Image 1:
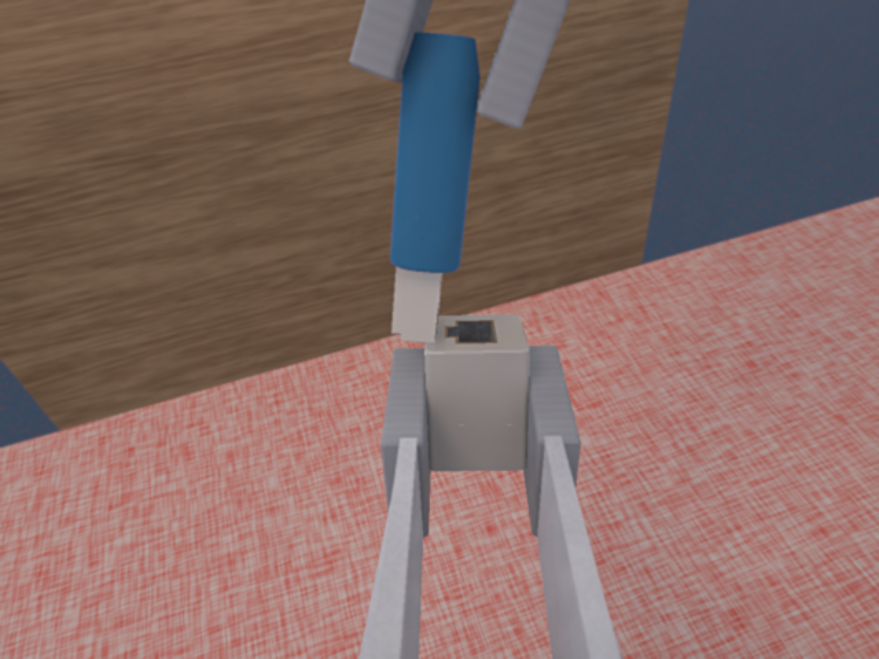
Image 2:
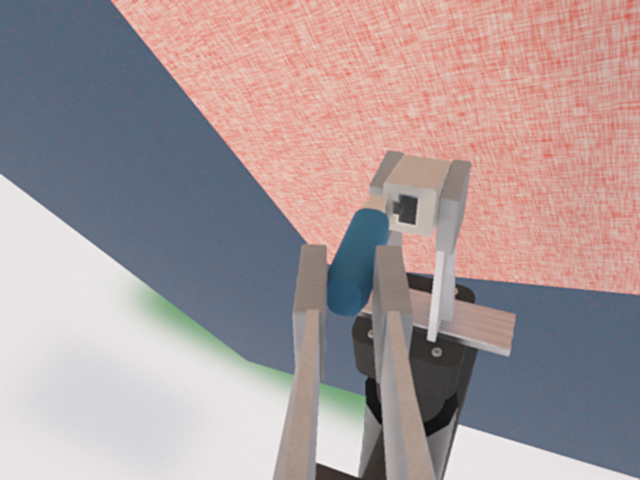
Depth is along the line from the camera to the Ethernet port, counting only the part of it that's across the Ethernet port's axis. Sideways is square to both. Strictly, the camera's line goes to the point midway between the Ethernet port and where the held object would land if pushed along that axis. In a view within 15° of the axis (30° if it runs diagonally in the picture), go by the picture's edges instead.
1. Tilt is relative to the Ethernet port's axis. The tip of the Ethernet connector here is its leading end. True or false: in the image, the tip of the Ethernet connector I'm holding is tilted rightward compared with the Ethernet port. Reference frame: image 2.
False
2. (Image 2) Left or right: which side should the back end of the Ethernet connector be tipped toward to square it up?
Left
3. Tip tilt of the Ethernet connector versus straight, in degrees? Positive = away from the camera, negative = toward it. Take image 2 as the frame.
+3.0°
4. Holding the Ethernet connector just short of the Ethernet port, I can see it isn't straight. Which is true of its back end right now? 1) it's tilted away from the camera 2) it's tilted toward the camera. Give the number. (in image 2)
2
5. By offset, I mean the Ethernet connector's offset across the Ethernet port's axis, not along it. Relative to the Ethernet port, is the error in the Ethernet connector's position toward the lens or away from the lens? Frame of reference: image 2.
Away from the lens
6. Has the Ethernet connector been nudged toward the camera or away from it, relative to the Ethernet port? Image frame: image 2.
Away from it
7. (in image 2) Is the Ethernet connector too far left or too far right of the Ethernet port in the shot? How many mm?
Left, 10 mm
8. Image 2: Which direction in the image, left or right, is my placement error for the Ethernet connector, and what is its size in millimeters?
Left, 10 mm
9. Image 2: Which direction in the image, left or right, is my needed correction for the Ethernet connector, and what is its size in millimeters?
Right, 10 mm
